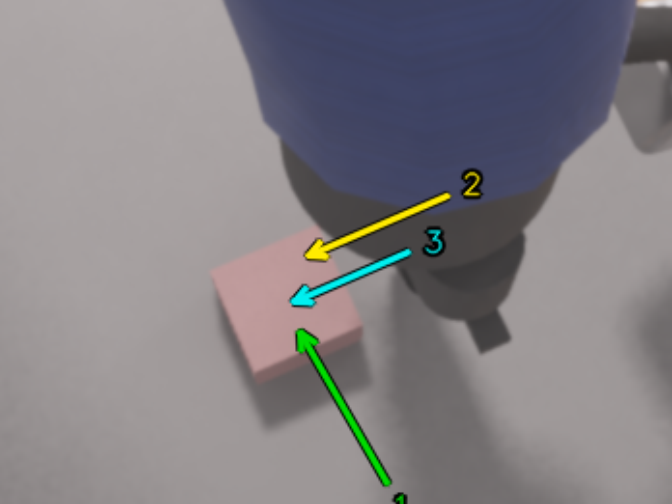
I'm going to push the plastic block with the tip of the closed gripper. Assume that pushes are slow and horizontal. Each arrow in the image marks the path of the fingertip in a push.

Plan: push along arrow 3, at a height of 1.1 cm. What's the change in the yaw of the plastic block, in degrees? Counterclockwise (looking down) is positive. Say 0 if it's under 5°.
0
